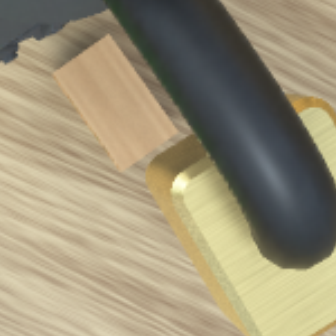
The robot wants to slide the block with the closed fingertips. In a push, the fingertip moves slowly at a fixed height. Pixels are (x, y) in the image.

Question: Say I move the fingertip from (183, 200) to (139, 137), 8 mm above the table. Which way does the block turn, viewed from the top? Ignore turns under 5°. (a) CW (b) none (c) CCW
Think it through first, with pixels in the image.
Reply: In the image, it goes mostly up.
The center of mass is at (114, 103).
The push's line passes through the center of mass.
Pushing up, through the center of mass, slides it with almost no turn.
Answer: b
